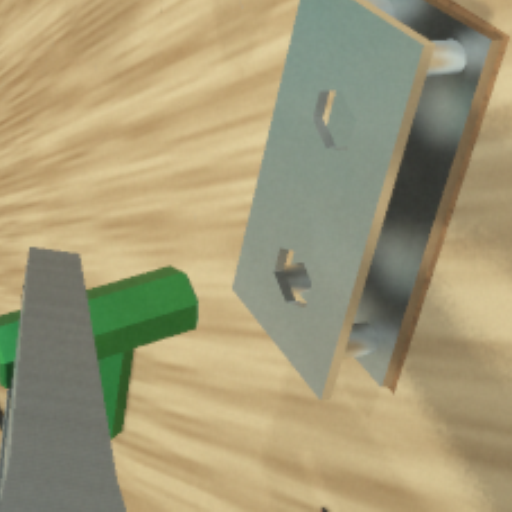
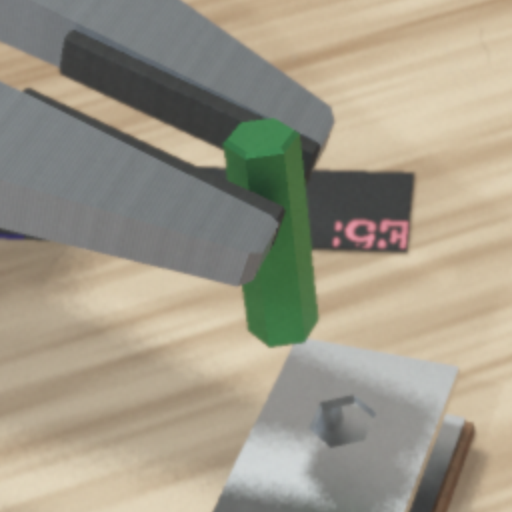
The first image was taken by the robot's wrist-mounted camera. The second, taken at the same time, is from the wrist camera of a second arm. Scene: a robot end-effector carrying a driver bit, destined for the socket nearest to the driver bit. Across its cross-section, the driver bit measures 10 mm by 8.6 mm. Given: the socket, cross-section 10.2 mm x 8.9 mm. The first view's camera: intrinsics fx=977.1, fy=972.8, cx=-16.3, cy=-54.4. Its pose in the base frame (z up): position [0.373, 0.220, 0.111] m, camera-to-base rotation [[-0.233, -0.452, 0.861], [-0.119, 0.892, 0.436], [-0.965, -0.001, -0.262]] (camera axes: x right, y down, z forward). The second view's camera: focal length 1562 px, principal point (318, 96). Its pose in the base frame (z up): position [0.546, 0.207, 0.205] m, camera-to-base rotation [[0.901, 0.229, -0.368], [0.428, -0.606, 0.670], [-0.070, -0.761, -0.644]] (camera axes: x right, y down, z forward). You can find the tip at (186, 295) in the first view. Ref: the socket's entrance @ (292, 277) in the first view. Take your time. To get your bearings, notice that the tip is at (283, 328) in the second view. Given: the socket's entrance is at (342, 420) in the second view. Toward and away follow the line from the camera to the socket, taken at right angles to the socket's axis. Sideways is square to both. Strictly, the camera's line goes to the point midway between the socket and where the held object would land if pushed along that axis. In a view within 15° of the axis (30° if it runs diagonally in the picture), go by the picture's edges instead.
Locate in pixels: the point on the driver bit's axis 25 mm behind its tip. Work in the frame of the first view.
(33, 342)
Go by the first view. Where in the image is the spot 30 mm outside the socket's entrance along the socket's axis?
(130, 303)
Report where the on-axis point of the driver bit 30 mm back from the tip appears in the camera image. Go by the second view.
(261, 144)
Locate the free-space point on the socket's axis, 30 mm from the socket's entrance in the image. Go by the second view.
(314, 278)
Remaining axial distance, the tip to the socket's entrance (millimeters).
23.1 mm
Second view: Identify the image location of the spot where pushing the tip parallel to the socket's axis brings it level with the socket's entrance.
(307, 435)
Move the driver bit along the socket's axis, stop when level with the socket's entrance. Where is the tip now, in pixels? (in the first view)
(312, 275)
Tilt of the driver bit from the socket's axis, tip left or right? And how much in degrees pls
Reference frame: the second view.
Left, 4 deg
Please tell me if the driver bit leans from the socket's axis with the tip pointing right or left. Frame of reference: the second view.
Left
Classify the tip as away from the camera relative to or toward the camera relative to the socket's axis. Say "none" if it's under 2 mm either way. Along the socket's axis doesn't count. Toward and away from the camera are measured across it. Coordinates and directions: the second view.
none
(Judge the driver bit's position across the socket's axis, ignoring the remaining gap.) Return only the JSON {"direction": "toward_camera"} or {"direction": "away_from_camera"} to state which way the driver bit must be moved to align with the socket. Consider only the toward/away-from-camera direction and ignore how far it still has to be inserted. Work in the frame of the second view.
{"direction": "away_from_camera"}
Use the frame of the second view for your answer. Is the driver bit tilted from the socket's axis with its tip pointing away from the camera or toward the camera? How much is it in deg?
Toward, 8 deg
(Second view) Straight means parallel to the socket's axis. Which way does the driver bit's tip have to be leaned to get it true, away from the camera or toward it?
Away
